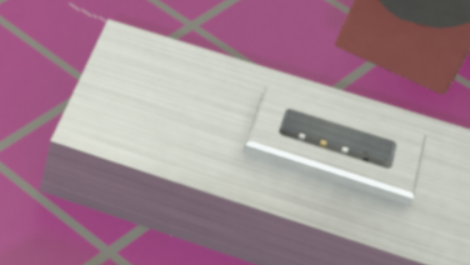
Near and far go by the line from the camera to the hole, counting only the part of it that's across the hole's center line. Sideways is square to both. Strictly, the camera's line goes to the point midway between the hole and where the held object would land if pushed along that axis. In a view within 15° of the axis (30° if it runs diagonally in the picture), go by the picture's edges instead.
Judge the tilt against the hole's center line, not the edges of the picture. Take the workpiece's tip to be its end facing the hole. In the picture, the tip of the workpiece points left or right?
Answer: left
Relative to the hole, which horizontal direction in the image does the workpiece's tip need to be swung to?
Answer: Right
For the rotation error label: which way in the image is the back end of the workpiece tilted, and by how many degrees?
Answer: Right, 1.6°
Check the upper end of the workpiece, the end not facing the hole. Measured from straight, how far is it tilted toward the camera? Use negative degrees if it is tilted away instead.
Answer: -2.5°
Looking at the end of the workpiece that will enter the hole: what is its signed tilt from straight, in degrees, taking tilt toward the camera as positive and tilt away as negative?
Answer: 2.5°
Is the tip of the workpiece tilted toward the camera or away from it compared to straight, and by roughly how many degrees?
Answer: Toward the camera, 2.5°
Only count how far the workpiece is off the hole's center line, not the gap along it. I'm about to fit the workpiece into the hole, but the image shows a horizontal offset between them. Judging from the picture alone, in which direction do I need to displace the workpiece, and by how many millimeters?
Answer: Left, 2.6 mm.
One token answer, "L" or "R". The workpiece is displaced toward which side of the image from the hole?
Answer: R
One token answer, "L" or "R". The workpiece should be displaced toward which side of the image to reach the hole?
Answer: L
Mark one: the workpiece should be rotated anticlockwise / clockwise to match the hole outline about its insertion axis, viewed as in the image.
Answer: anticlockwise
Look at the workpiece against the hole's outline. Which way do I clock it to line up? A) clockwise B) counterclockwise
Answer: B
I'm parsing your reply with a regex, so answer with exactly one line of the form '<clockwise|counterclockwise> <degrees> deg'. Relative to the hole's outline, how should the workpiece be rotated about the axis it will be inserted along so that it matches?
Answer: counterclockwise 11.6 deg
